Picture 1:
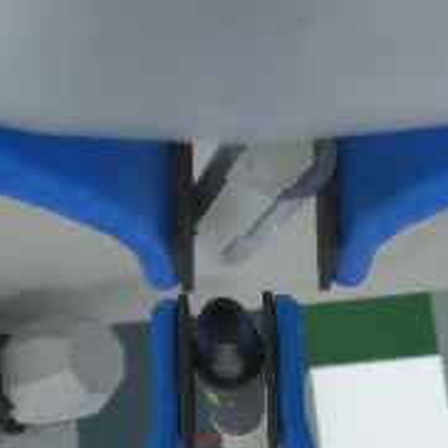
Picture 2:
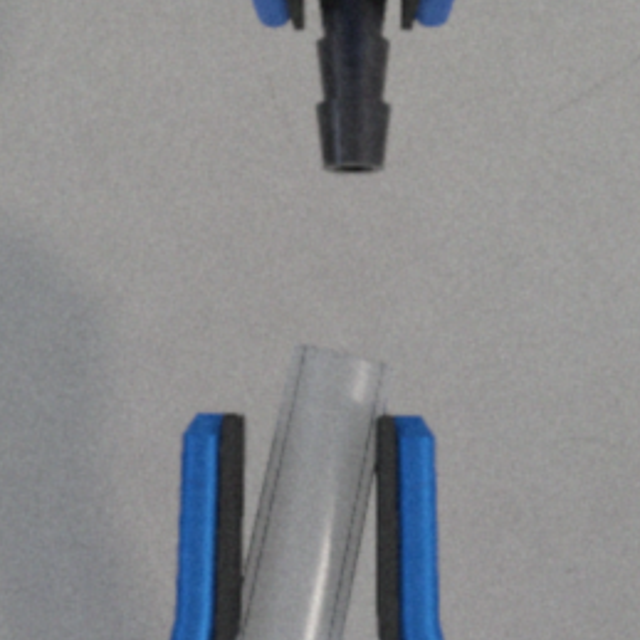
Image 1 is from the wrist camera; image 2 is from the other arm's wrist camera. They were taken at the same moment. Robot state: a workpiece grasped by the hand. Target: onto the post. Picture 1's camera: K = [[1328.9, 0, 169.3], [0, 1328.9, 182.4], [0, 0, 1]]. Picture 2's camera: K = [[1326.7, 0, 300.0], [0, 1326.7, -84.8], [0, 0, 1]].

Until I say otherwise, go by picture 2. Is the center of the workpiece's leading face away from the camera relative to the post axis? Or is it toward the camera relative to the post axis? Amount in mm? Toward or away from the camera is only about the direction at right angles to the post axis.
Away, 8.9 mm
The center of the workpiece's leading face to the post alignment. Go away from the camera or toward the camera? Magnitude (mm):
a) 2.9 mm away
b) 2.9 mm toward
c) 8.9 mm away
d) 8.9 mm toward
d
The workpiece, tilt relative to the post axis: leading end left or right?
Right
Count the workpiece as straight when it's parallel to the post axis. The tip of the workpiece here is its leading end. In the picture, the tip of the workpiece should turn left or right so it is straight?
left
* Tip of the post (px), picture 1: (223, 320)
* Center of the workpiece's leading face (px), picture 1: (224, 222)
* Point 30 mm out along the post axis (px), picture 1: (215, 274)
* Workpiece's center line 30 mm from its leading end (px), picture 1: (281, 148)
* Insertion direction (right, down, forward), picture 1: [0.07, 0.27, 0.96]
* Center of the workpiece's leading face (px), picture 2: (344, 355)
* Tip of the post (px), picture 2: (353, 169)
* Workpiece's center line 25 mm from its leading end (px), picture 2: (290, 612)
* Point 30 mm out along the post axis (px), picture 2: (354, 479)
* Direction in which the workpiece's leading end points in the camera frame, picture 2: [0.22, -0.91, 0.35]
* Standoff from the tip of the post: 18.2 mm
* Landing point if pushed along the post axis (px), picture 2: (344, 183)
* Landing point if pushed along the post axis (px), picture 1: (228, 254)
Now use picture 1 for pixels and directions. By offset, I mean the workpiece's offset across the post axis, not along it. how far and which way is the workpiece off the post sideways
0.8 mm right
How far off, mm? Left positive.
-0.8 mm
